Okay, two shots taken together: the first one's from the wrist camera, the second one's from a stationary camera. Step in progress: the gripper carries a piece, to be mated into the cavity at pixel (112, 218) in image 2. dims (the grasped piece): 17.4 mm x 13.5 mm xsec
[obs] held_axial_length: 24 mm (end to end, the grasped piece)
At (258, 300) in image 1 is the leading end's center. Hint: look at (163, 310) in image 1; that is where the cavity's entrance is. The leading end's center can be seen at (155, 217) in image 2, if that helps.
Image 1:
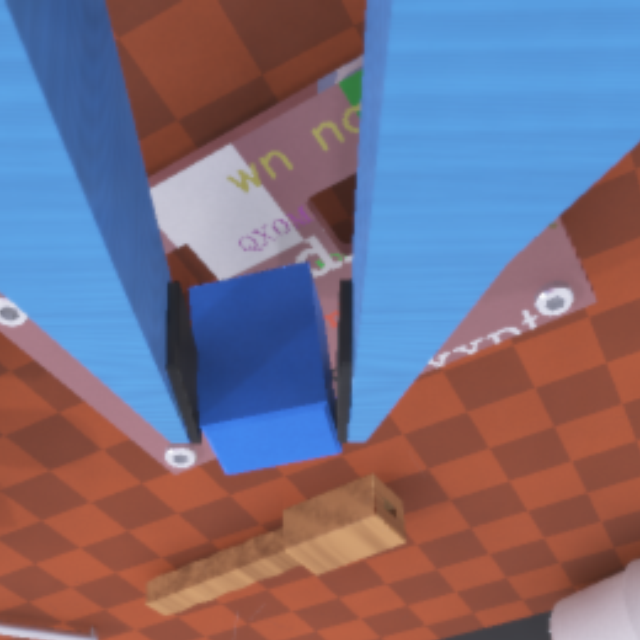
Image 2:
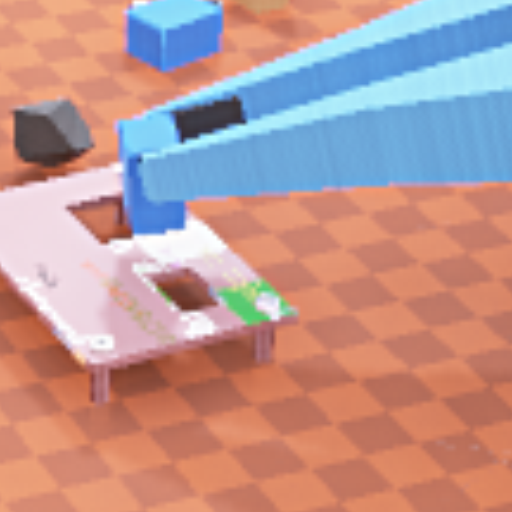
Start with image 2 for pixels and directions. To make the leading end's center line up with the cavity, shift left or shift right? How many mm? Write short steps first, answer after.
Leading end at (155, 217), cavity at (112, 218)
Gap along the axis ≈ 9.5 mm
Pushed straight in, it lands at (153, 250)
Its miss has a component of 42.0 px right
Scale that way ≈ 3.91 px/mm
Offset = 42.0 / 3.91 = 10.7 mm
=> left, 10.7 mm

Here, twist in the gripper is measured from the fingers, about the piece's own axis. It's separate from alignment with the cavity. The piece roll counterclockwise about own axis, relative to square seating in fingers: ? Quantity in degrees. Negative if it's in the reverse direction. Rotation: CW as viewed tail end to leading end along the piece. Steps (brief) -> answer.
Across its leading end, its midline runs from (131, 220) to (179, 213)
Square in the fingers, that would run from (130, 218) to (179, 215)
So it's rolled about 10° counterclockwise
=> +10

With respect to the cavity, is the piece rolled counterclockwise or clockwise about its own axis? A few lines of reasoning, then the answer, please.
Across its leading end, its midline runs from (131, 220) to (179, 213)
Matched to the cavity, that would run from (133, 224) to (176, 209)
So it's rolled about 19° clockwise
=> clockwise

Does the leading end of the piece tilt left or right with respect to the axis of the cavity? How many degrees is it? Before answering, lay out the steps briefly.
Leading end at (155, 217)
20 mm back along its center line: (150, 147)
If it were straight, that would be at (159, 145)
The difference has a component of 9.2 px left
At about 4.06 px/mm, that's 9.2 / 4.06 = 2.3 mm
Its tail end leans asin(2.3 / 20) = 7° that way, so its leading end points right
=> right, 7°

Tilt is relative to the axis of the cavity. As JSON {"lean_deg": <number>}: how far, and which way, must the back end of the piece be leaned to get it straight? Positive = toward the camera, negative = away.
{"lean_deg": -3}

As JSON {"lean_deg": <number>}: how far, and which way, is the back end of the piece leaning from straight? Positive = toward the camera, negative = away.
{"lean_deg": 3}

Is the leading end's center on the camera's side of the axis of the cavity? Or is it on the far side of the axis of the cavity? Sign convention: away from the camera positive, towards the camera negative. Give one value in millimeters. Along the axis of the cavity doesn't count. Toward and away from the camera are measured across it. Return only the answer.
-15.4

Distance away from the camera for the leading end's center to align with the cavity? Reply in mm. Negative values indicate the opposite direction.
+15.4
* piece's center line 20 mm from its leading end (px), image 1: (271, 417)
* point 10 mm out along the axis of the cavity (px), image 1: (163, 358)
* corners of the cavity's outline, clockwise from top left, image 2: (62, 206), (124, 191), (164, 230), (101, 245)
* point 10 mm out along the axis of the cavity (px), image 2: (114, 183)
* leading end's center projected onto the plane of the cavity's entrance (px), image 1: (256, 253)

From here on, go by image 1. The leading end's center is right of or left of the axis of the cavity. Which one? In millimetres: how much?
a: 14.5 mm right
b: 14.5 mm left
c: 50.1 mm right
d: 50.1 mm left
a
